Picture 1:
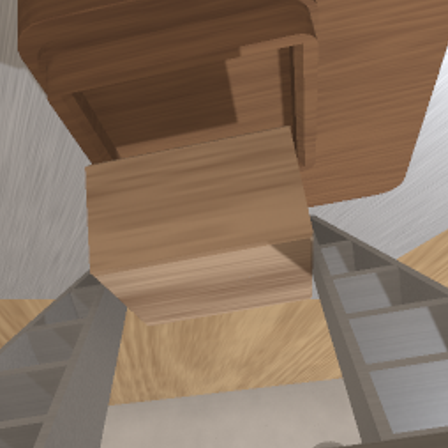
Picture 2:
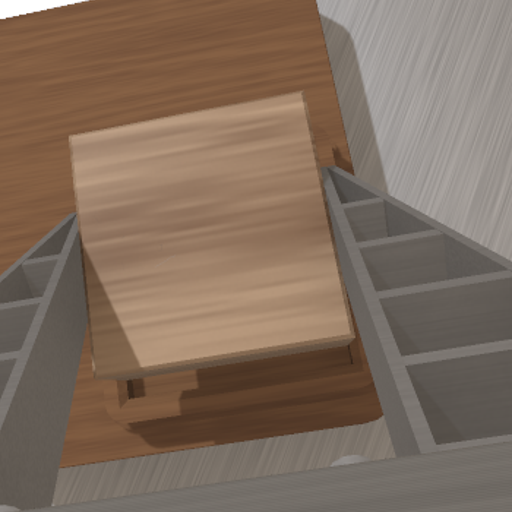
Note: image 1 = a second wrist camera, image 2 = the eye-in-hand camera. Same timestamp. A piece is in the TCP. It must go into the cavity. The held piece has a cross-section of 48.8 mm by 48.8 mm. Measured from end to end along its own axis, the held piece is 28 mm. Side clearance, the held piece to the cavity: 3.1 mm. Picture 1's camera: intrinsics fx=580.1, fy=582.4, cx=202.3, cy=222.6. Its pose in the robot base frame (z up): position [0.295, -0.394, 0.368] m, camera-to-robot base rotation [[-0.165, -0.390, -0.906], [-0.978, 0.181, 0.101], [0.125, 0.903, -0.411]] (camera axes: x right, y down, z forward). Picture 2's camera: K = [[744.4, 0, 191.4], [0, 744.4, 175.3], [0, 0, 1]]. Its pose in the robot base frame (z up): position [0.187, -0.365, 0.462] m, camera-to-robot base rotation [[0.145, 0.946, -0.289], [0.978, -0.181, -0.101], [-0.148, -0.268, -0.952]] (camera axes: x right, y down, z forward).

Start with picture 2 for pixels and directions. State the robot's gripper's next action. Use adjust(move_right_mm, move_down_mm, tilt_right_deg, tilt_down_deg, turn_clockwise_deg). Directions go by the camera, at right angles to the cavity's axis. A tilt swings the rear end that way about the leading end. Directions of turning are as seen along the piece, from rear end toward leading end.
adjust(-1.4, 0.8, 0, 0, 0)
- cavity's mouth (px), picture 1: (200, 135)
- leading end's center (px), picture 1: (202, 190)
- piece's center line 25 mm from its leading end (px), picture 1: (214, 277)
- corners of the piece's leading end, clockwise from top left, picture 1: (88, 165), (285, 125), (291, 210), (140, 238)
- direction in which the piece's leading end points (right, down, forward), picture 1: [-0.12, -0.90, 0.41]
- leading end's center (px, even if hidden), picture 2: (218, 254)
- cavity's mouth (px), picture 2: (220, 268)
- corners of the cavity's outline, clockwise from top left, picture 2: (101, 183), (309, 145), (353, 364), (126, 399)
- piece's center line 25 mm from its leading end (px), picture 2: (204, 232)
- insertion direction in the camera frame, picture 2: [0.15, 0.27, 0.95]
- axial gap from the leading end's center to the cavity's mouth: 16.7 mm
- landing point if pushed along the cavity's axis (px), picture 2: (226, 265)
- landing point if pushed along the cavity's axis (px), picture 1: (195, 138)
